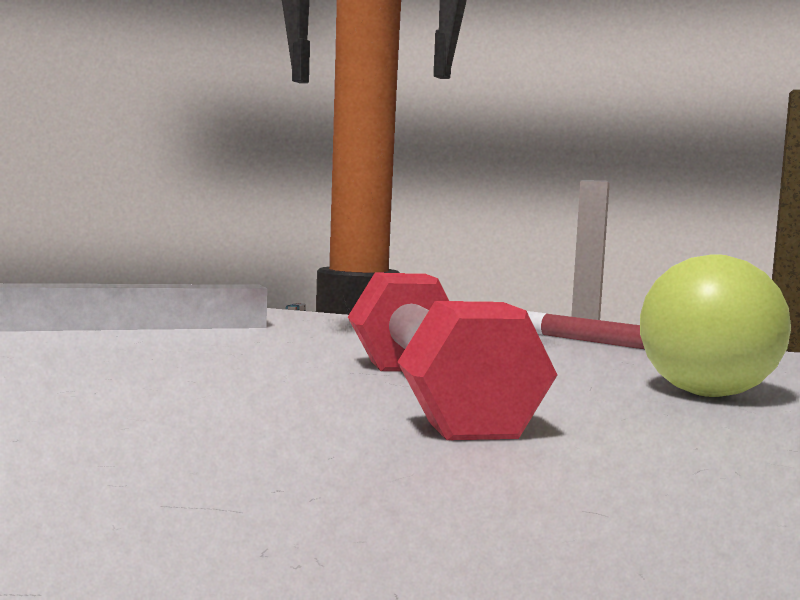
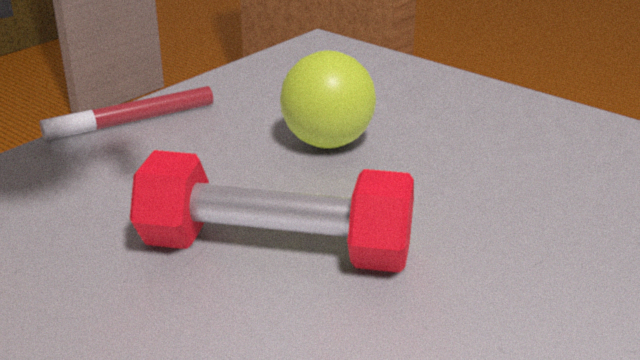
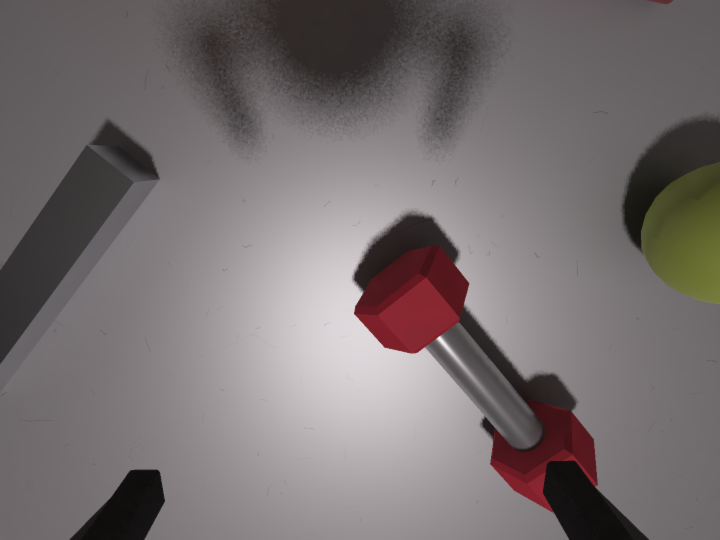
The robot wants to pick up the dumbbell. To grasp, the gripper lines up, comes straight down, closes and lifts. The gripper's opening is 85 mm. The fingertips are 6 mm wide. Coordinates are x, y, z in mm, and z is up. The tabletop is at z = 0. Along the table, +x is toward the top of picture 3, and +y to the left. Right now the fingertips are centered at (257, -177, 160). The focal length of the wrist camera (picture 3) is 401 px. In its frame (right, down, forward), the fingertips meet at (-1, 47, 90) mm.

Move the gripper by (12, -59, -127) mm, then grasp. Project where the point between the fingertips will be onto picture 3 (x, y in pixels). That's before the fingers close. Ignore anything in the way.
(464, 271)

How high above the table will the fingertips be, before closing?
33 mm

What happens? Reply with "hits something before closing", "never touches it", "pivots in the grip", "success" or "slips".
slips

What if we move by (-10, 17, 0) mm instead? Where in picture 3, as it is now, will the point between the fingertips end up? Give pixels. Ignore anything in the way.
(280, 518)

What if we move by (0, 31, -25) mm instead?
(244, 412)
